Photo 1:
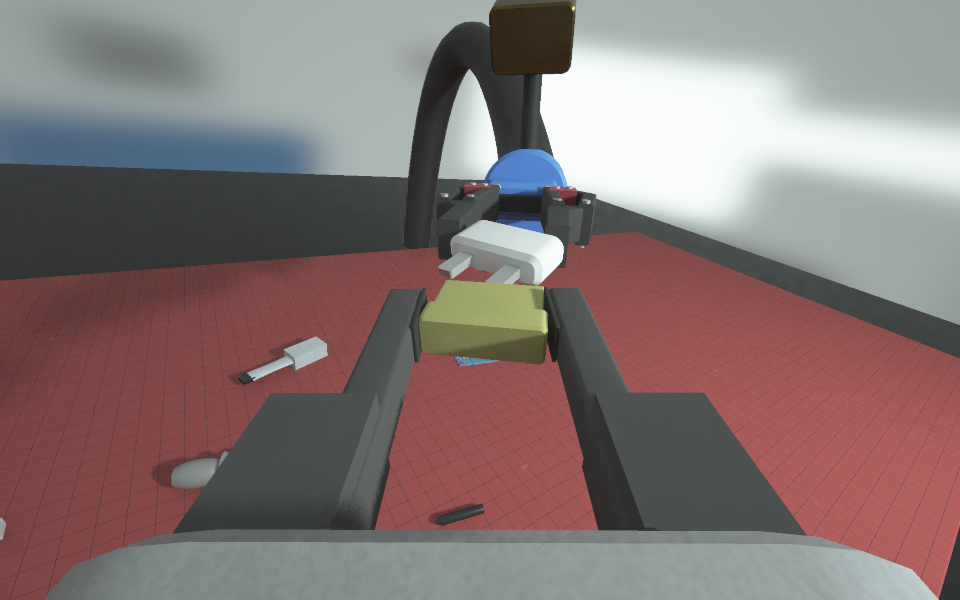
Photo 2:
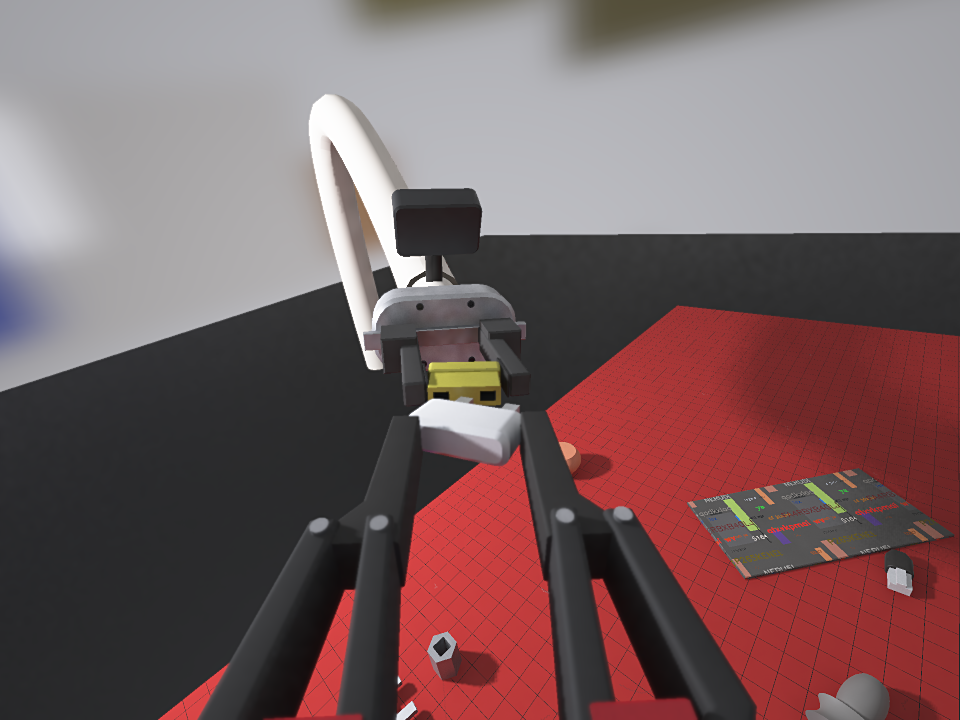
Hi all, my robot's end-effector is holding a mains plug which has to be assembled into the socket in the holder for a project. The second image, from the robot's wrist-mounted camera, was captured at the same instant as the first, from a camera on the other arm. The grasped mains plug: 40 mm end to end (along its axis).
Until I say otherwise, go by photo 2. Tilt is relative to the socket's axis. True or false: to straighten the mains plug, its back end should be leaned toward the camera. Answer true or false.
false
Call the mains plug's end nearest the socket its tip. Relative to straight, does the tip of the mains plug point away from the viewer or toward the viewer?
away
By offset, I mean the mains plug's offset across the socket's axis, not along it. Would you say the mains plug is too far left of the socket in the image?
No
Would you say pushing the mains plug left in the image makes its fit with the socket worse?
No
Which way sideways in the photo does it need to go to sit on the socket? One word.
left
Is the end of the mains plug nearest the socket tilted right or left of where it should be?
right
